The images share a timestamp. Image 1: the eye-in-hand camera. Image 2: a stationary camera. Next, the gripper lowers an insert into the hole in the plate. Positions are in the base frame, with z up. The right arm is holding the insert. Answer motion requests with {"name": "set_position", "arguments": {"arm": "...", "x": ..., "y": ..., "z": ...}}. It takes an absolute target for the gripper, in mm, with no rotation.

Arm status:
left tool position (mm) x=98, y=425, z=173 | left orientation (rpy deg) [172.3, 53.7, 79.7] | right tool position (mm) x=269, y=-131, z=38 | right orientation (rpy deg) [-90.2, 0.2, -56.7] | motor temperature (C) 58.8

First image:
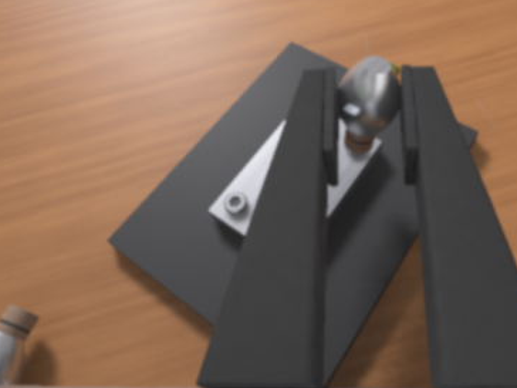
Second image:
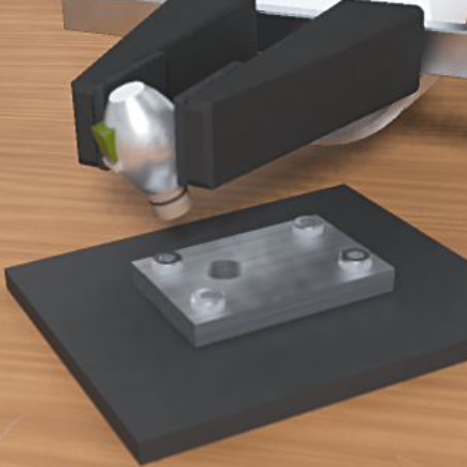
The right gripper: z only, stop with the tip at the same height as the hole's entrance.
{"name": "set_position", "arguments": {"arm": "right", "x": 269, "y": -131, "z": 28}}
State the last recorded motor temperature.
58.8 C
